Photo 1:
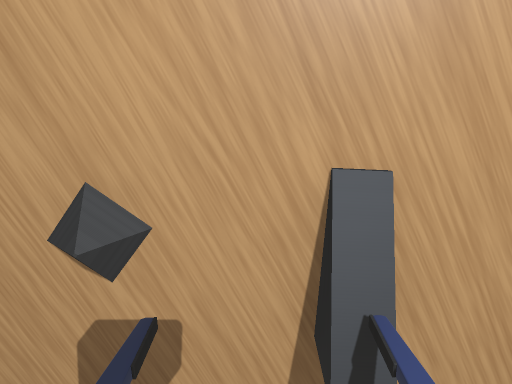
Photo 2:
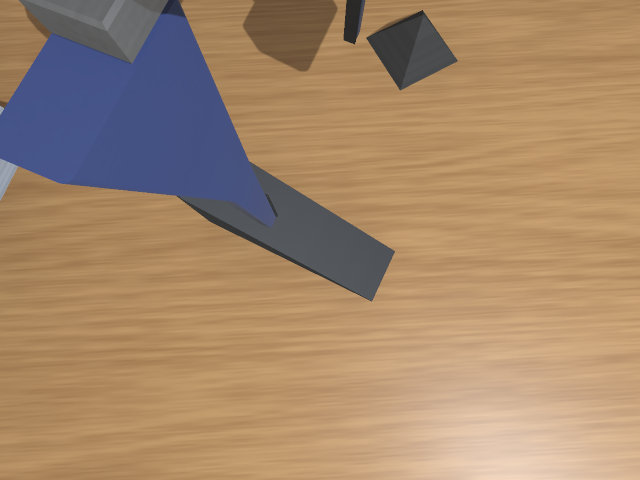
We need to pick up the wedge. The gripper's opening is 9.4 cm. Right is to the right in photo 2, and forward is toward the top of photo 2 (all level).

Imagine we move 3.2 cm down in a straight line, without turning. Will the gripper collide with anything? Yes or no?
Yes
